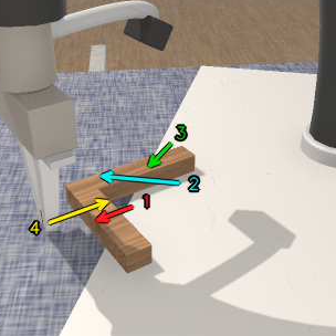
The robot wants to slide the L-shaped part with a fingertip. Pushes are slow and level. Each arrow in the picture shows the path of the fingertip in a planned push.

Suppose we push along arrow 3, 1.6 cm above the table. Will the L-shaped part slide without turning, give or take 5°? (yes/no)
no
